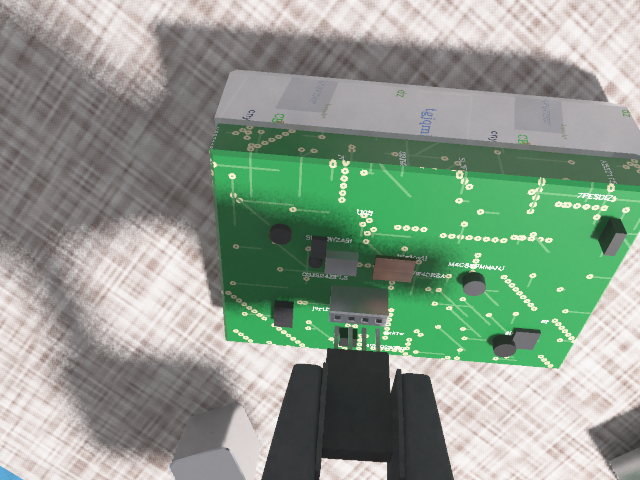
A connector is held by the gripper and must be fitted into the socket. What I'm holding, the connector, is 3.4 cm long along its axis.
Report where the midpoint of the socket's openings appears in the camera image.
(358, 319)
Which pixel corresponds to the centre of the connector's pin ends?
(357, 328)
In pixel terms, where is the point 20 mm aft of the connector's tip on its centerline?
(357, 397)
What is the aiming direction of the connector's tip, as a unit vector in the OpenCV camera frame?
[0.04, -0.69, 0.72]
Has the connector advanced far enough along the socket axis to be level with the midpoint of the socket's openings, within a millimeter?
Yes
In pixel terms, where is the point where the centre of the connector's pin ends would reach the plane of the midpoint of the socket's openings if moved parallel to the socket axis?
(357, 327)
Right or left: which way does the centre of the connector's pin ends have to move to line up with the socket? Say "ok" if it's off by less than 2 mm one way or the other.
ok
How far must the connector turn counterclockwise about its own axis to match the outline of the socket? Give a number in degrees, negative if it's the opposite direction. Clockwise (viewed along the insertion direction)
0.0
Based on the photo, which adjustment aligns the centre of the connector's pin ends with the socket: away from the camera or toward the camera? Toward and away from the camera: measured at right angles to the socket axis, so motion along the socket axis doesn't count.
Toward
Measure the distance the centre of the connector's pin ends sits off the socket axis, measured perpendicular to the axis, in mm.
3.2 mm
